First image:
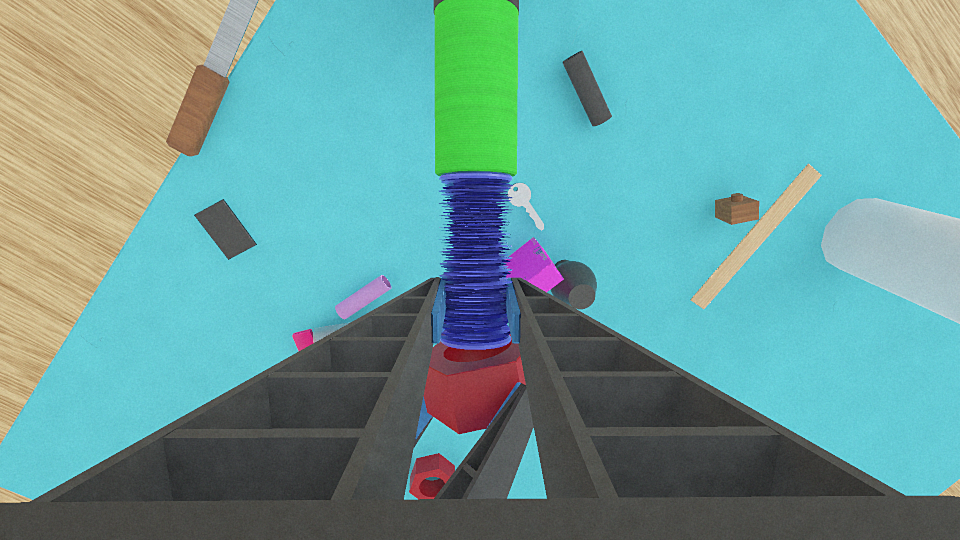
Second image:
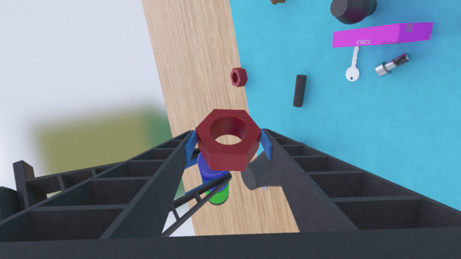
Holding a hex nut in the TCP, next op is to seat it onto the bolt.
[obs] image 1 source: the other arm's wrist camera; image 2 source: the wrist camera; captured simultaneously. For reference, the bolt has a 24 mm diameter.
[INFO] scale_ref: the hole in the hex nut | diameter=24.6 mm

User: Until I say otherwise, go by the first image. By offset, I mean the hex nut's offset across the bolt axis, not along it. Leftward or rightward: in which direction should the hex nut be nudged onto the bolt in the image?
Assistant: Leftward
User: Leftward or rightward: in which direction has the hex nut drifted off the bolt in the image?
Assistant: Rightward
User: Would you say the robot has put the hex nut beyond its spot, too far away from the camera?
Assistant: Yes
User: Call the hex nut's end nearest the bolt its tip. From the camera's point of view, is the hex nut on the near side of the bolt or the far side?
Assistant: The far side.
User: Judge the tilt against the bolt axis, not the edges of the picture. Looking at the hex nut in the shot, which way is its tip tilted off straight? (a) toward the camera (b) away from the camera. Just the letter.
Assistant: a
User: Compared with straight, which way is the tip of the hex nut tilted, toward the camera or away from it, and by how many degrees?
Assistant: Toward the camera, 6°
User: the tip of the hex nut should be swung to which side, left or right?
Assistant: right
